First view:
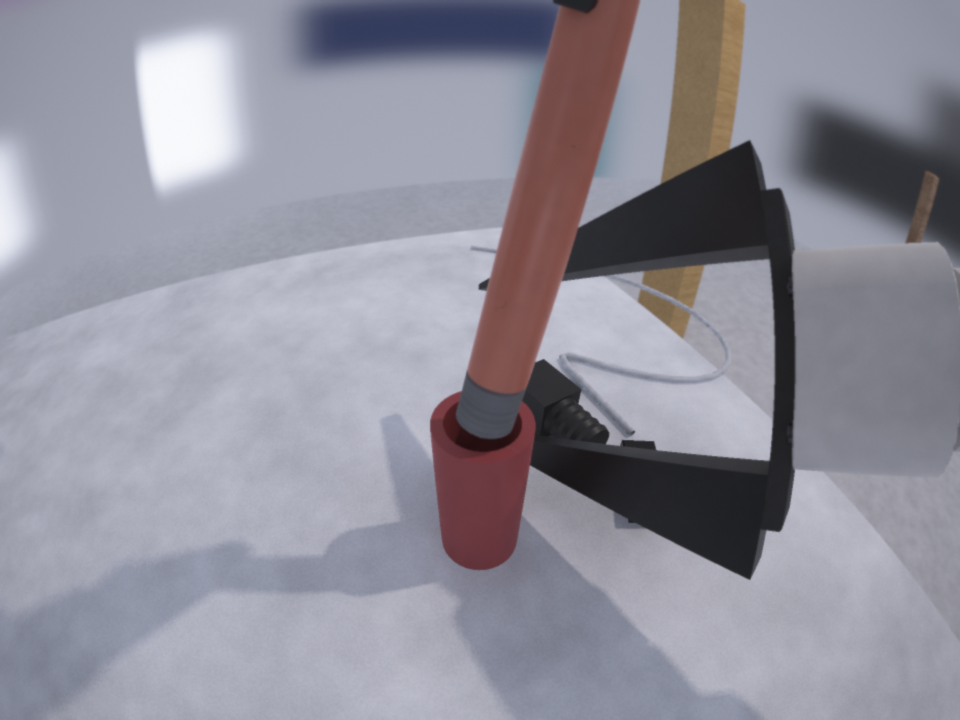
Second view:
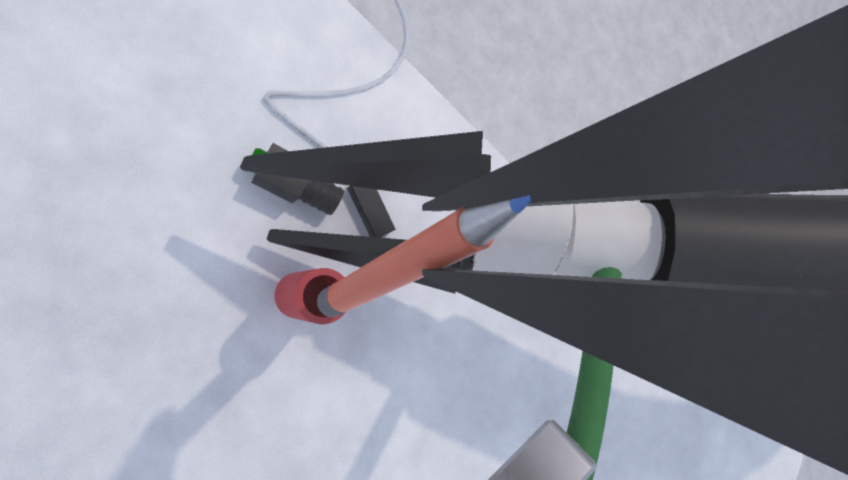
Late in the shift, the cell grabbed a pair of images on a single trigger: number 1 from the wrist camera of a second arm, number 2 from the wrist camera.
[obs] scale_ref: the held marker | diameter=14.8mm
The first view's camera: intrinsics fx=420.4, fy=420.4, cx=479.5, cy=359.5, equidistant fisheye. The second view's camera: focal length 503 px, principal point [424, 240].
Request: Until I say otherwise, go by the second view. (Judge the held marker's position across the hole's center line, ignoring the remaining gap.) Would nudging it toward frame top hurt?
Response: No
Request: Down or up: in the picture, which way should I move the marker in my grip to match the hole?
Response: up
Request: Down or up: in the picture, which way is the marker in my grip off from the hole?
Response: down
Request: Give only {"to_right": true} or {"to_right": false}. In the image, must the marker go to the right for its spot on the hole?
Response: {"to_right": false}
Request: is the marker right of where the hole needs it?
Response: yes
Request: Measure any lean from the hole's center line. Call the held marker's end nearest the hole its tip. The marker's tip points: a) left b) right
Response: a
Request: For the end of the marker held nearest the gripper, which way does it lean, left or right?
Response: right
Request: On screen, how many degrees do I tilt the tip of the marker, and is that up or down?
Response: 12°, up
